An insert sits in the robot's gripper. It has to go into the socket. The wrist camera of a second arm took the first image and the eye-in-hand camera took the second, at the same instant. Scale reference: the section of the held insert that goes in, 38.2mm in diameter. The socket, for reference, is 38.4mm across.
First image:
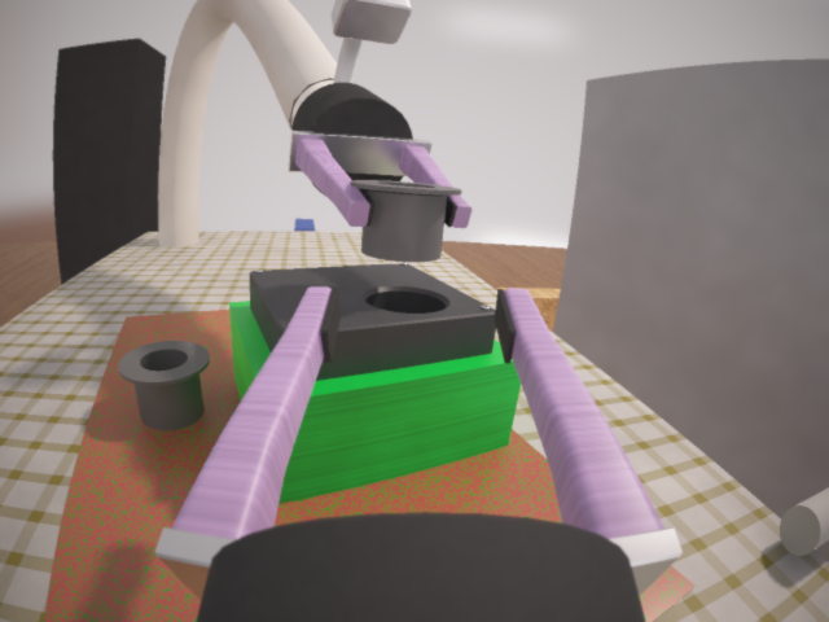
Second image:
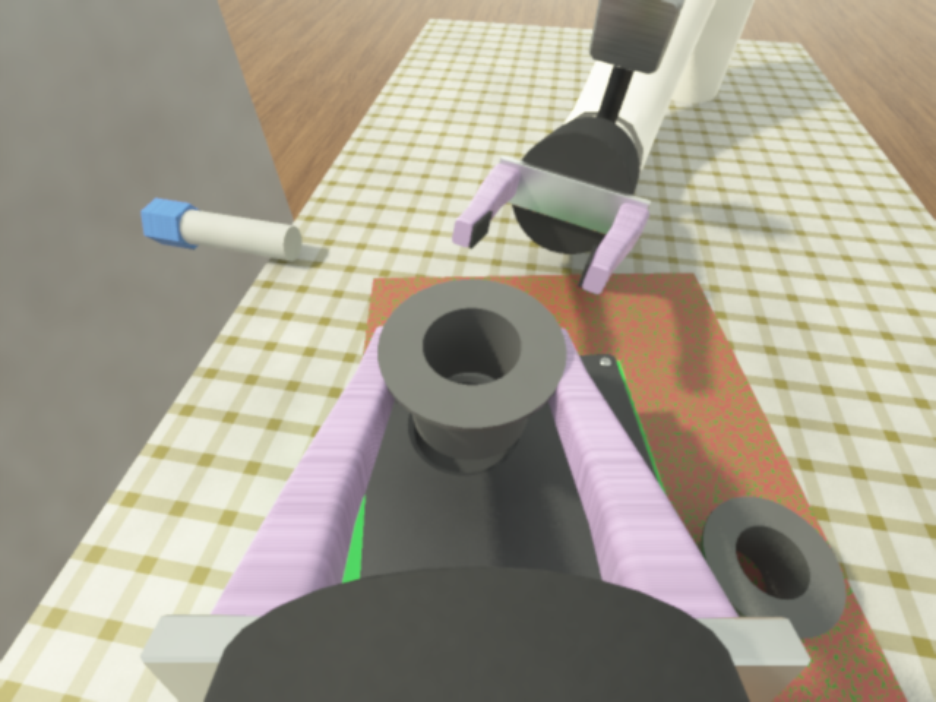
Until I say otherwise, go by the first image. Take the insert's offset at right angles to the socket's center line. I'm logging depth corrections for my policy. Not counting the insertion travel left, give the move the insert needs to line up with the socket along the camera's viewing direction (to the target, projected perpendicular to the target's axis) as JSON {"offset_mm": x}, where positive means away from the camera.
{"offset_mm": -5}

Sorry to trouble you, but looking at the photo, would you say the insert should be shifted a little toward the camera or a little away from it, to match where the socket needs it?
toward

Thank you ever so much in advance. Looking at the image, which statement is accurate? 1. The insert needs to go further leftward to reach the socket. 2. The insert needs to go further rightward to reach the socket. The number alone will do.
2

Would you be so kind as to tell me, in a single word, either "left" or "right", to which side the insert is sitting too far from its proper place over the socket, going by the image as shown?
left

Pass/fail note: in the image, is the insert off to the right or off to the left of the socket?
Off to the left
